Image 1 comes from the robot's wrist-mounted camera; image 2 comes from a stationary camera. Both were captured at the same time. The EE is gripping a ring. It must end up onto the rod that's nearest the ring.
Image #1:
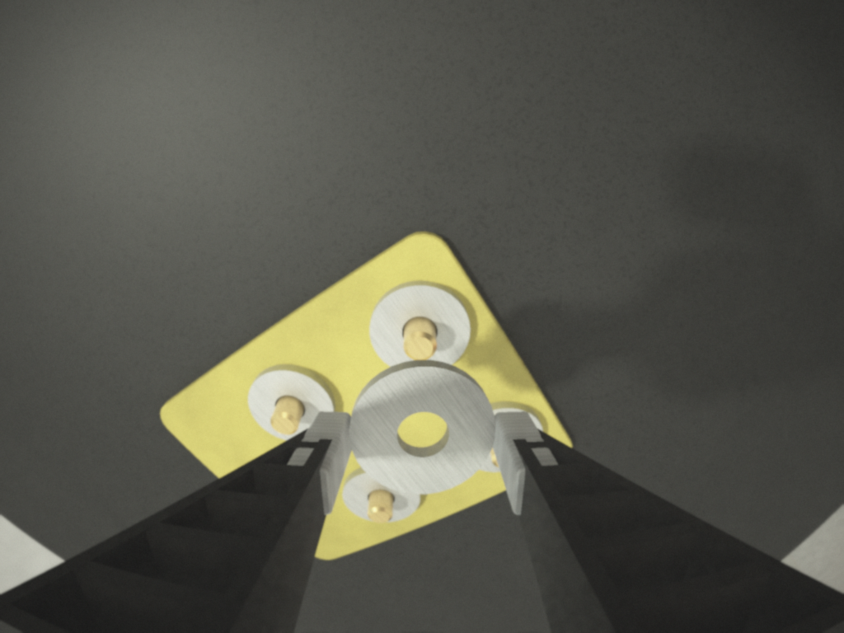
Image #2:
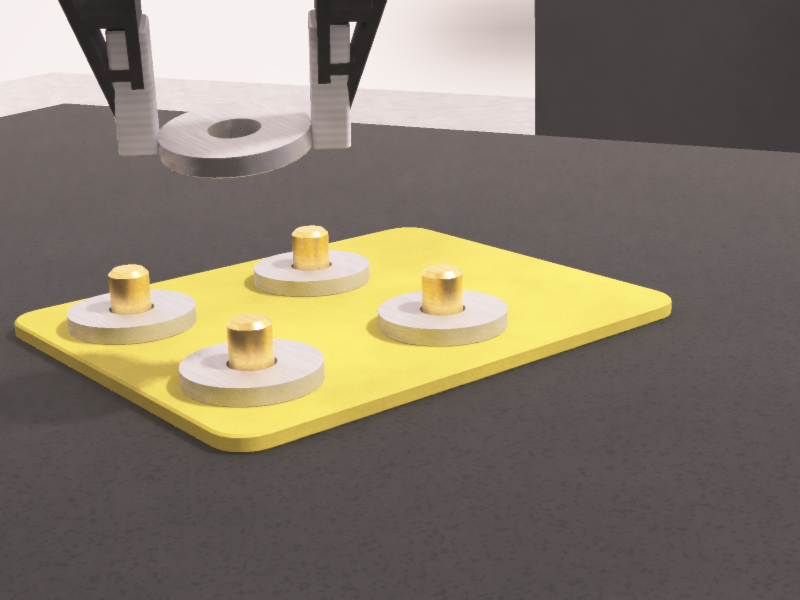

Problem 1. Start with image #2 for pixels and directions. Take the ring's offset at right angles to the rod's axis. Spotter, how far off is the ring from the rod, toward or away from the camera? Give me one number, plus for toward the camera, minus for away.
+2 mm

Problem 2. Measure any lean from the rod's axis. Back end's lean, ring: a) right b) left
b

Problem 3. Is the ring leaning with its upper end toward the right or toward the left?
Its upper end is leaning toward the left.

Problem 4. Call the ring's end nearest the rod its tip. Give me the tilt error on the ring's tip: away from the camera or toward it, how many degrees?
Away from the camera, 11.0°

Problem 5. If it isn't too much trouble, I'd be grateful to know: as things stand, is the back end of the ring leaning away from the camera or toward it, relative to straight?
Toward
